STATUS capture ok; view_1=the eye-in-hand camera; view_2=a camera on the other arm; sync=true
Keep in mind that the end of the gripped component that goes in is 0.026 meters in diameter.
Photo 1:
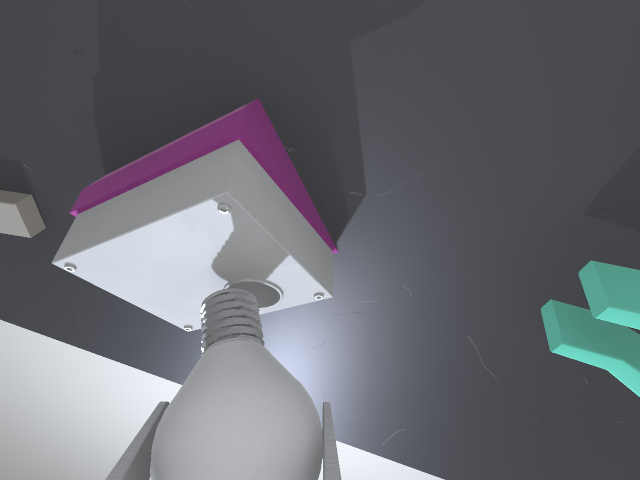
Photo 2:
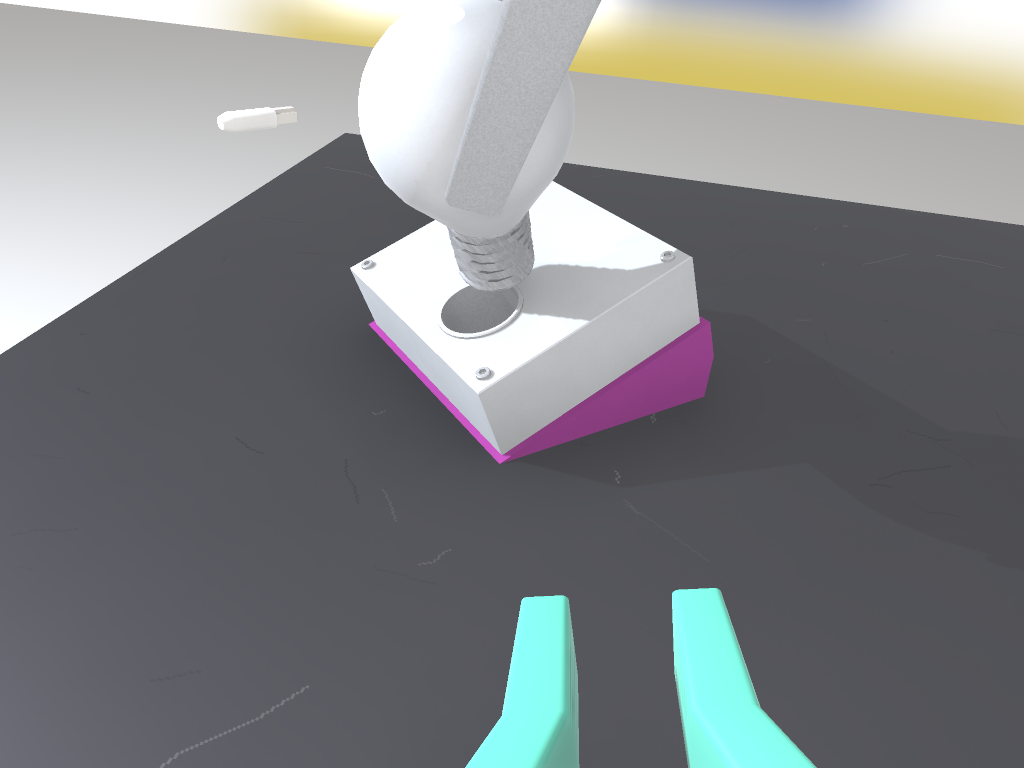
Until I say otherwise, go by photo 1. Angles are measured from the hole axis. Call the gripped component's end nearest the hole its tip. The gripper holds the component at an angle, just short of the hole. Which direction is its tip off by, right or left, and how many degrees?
Left, 12 degrees
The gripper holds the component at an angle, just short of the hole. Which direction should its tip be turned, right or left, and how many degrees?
Right, 12 degrees
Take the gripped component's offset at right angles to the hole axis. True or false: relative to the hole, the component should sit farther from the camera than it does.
True
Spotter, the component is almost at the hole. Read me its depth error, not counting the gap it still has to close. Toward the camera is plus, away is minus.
+6.7 mm
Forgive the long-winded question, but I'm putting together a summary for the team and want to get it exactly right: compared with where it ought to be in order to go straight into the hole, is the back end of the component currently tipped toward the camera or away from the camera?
Toward
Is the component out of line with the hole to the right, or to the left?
left
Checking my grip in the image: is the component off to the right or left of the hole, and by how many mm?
Left, 10.1 mm
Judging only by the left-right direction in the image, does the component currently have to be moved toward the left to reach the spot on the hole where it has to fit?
No
